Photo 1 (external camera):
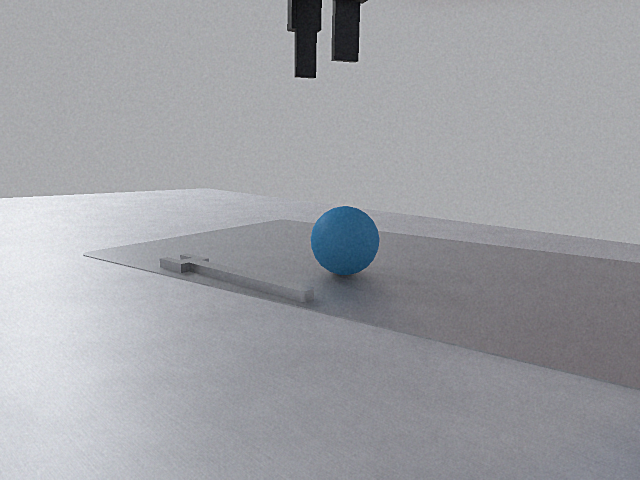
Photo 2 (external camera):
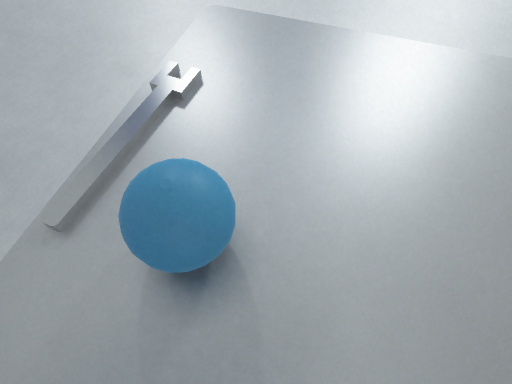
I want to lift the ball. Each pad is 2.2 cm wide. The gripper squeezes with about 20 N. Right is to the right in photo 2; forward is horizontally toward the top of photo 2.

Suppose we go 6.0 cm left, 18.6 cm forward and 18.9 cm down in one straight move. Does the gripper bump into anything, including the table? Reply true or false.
false
